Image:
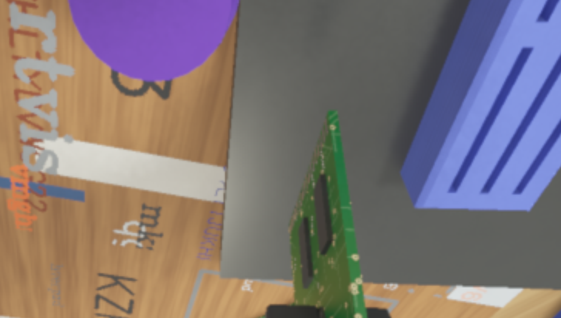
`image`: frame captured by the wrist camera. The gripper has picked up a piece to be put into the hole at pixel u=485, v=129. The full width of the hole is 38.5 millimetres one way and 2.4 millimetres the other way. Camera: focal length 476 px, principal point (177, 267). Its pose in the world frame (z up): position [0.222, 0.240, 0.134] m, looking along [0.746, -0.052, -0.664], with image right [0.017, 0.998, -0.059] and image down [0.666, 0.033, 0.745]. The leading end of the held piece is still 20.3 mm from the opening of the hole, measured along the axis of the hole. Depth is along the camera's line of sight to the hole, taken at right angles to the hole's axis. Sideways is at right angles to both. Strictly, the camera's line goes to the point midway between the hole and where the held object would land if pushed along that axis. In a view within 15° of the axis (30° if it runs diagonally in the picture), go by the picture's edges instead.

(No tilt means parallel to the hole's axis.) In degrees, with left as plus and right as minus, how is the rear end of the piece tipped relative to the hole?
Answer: +8°
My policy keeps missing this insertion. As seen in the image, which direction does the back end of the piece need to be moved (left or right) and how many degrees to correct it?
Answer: Right, 8 degrees
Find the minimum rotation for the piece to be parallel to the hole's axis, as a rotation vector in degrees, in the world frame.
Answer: [0, -15, 0]
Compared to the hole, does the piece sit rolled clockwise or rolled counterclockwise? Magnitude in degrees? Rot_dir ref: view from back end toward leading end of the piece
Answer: 0°
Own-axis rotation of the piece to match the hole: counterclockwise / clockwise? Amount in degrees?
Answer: 0°
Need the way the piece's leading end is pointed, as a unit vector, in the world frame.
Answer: [-0.25, -0.01, -0.97]
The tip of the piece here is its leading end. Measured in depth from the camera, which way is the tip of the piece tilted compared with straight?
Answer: Toward the camera
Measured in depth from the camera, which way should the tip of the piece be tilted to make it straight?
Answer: Away from the camera
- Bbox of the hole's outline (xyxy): [447, 46, 534, 192]
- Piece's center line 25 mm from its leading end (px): (319, 282)
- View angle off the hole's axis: 41°
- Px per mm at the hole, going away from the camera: 3.2
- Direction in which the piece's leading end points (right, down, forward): [0.05, -0.89, 0.46]
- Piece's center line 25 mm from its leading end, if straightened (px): (326, 263)
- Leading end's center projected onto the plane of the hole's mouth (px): (298, 124)
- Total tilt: 15°
